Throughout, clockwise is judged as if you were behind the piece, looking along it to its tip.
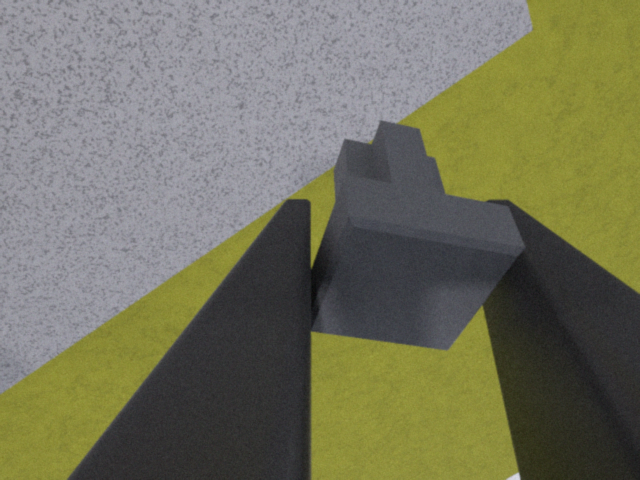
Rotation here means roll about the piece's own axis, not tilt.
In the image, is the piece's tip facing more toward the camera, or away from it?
Away

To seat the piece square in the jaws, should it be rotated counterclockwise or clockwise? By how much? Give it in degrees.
Counterclockwise, 14 degrees
